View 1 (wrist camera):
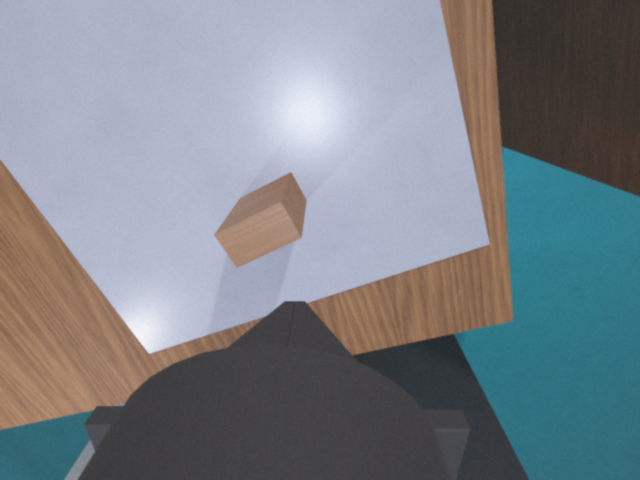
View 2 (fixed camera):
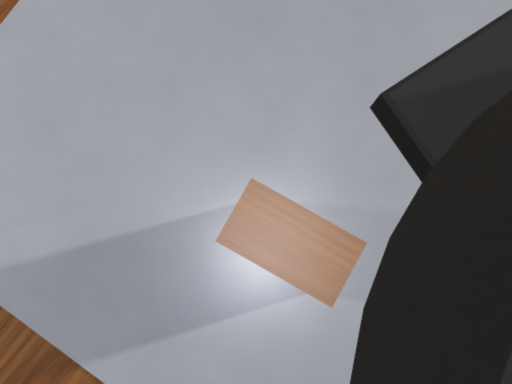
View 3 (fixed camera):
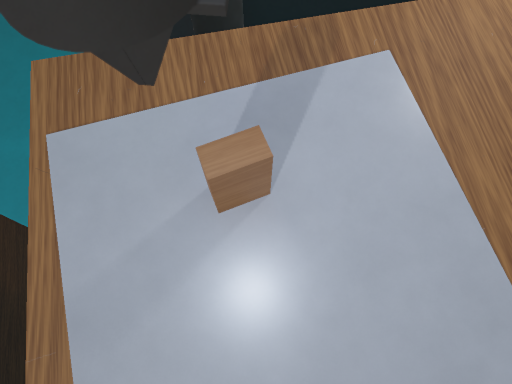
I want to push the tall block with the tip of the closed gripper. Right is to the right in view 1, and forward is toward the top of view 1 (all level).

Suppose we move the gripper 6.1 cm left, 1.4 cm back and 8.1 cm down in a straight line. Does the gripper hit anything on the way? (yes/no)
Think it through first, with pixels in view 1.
Path of the gripper's tip: [295, 313] to [208, 253]
Height above the table: 19.5 cm to 11.4 cm
Nothing is in the way.
Answer: no
